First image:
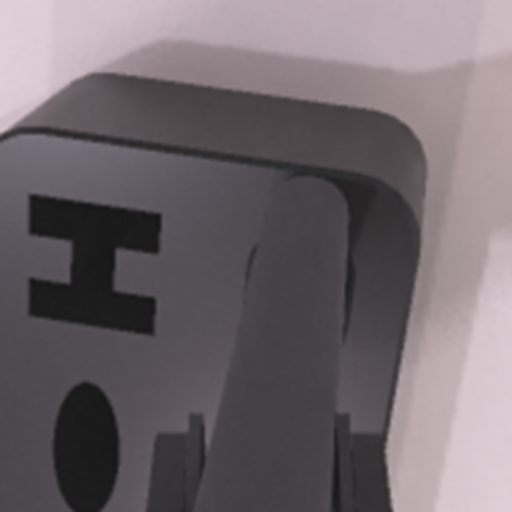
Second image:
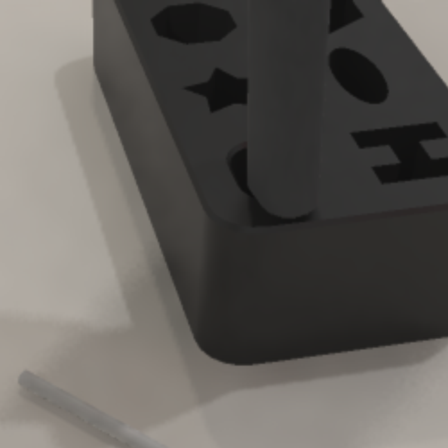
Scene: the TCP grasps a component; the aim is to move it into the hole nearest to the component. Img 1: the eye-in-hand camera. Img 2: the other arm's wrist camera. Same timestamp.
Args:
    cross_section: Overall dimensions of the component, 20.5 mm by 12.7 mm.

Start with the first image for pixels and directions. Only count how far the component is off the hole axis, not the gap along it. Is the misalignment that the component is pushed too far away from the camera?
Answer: No
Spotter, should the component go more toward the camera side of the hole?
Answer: No
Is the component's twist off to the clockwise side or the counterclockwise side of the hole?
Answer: counterclockwise
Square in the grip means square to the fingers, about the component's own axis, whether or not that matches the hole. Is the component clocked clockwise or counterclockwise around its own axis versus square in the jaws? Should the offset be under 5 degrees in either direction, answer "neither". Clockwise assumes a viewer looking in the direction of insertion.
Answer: neither
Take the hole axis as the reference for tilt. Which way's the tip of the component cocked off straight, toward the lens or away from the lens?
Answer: Toward
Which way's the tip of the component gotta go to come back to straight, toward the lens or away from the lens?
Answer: Away
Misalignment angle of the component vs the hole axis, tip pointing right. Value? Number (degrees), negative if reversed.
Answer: -4
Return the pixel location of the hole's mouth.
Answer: (297, 298)
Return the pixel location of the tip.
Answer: (306, 236)
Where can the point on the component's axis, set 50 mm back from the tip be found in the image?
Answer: (282, 404)
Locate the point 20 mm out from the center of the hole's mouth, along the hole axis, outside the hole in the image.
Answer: (280, 352)
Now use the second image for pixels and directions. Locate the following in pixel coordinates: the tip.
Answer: (282, 194)
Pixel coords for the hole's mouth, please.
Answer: (269, 169)
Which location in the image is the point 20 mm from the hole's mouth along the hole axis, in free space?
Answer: (278, 91)
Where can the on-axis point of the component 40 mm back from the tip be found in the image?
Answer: (288, 23)
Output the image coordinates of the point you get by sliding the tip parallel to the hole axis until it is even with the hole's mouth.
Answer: (282, 197)
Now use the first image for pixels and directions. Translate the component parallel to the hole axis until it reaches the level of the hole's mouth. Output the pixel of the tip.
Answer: (307, 234)
